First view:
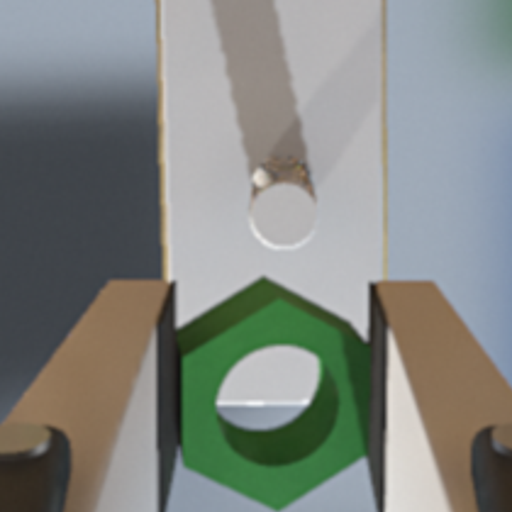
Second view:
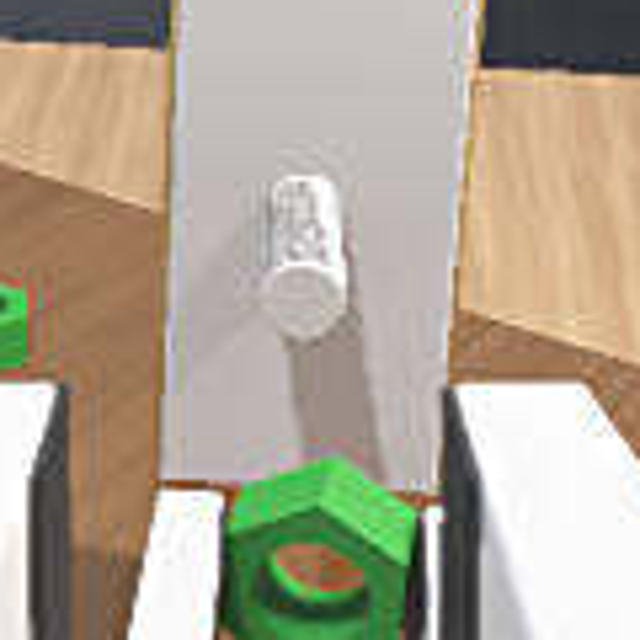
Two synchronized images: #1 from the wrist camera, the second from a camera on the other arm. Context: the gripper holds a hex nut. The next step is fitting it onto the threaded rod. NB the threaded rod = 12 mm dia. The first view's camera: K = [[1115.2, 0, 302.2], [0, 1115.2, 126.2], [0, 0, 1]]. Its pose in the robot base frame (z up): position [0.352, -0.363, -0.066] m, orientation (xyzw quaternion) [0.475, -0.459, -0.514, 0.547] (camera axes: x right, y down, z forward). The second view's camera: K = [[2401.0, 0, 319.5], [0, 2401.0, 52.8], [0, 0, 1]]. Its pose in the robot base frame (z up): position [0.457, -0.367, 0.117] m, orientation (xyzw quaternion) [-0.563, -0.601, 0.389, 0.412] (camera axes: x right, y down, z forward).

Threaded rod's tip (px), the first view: (284, 215)
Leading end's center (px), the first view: (262, 374)
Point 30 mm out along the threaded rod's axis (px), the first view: (286, 259)
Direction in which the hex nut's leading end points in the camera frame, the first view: [-0.19, -0.11, 0.98]
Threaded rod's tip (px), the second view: (302, 302)
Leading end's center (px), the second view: (327, 542)
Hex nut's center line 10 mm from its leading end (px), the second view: (311, 595)
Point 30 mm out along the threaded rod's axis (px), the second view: (300, 414)
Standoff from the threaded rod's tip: 64.6 mm
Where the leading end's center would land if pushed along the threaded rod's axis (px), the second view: (326, 275)
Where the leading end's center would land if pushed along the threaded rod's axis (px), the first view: (266, 240)
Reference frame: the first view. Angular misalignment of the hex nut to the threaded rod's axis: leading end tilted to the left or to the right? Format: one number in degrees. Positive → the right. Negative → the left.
-9.6
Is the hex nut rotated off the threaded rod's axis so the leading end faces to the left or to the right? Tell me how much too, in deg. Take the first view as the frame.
9.6 degrees left
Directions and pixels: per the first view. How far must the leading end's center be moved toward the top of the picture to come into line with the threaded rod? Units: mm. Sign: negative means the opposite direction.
+4.2
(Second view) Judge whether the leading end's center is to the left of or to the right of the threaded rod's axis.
Right
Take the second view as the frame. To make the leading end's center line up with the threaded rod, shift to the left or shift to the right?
Left
